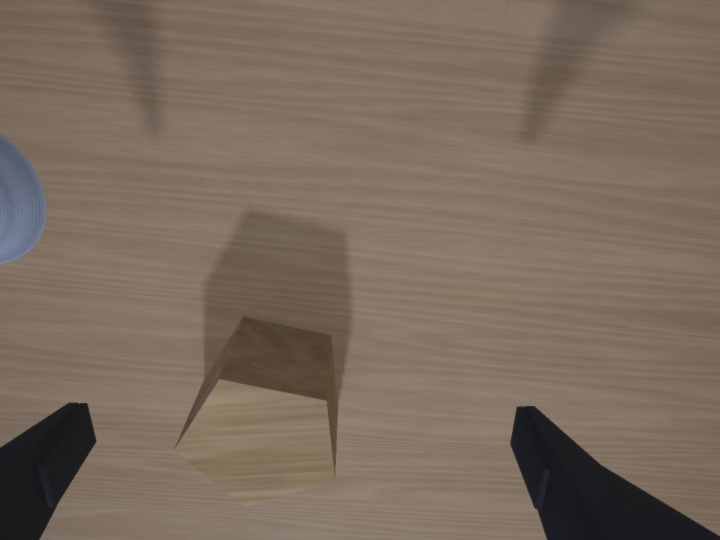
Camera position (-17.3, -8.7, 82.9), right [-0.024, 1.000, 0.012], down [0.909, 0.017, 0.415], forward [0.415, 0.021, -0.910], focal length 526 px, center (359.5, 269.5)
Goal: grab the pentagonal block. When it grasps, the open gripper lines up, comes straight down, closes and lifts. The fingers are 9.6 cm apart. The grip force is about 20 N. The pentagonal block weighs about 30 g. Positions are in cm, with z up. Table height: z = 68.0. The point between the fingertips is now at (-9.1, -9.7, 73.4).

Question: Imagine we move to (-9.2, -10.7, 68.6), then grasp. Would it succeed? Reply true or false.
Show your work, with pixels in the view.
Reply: Open fingertips: (129, 314) and (438, 317)
Their height above the table: 0.6 cm
Way in: clear.
The fingers overlap it by 2.8 cm from their tips.
They meet a corner or a slope.
That's too steep for friction to hold.
Answer: false
